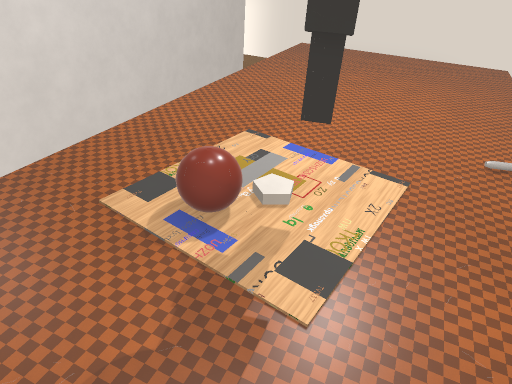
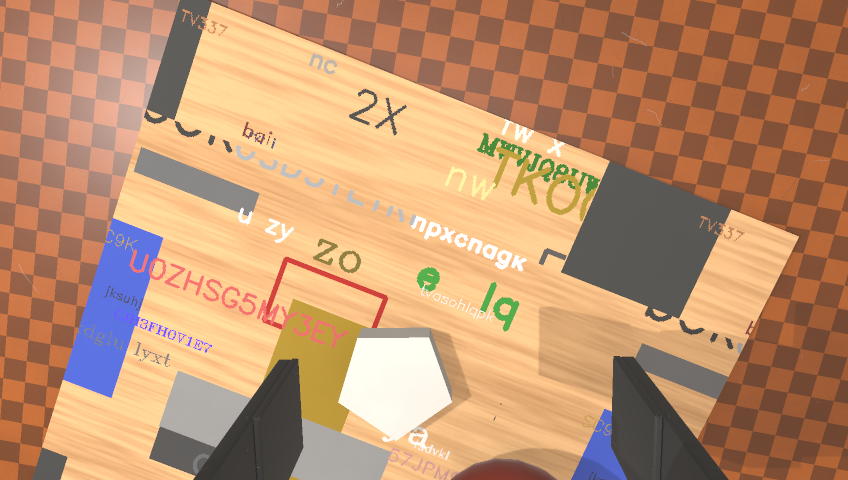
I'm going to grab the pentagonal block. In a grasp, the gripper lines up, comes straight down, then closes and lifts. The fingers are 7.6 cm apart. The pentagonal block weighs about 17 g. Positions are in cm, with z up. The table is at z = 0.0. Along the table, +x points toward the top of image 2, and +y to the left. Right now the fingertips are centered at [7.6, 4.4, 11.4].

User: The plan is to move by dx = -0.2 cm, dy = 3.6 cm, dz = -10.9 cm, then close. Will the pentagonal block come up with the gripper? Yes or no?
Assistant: No

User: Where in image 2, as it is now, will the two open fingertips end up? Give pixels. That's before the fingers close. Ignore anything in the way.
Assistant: [270, 295] and [457, 293]
